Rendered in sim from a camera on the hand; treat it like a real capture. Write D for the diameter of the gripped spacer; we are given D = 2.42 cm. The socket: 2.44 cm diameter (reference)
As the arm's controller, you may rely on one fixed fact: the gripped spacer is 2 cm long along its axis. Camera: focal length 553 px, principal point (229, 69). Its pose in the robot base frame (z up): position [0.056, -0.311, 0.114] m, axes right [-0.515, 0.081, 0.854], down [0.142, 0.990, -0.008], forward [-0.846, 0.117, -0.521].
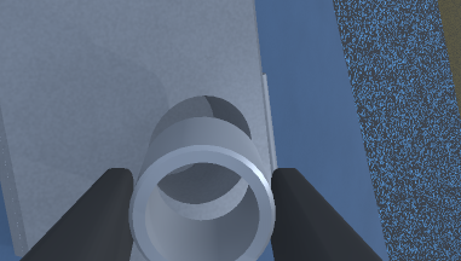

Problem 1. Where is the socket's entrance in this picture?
(201, 150)
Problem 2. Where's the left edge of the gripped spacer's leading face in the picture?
(141, 176)
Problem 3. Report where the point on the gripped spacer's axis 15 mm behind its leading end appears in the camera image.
(202, 205)
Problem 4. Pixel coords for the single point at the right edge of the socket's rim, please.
(251, 144)
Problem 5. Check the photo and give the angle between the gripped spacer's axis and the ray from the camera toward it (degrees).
20 deg
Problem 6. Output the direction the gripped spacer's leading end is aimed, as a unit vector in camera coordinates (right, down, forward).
[-0.05, -0.15, 0.99]
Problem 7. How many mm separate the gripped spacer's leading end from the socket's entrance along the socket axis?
11.0 mm
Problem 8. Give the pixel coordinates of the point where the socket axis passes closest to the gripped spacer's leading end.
(221, 163)
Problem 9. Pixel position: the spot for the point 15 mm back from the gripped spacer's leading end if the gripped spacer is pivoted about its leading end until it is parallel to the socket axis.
(233, 200)
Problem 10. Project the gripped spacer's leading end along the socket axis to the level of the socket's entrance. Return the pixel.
(184, 161)
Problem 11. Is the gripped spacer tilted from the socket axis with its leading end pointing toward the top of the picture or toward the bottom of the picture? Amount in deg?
up, 1 deg
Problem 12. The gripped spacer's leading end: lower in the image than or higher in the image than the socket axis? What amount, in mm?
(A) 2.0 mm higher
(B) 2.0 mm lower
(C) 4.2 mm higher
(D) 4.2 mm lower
B
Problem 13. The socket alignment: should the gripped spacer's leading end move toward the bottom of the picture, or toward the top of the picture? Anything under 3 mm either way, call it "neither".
neither
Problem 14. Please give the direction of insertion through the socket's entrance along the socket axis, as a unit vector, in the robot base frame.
[-0.58, -0.04, -0.82]
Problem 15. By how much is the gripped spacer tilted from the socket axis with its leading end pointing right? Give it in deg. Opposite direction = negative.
21
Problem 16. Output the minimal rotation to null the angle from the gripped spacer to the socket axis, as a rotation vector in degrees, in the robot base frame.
[0, -21, 1]
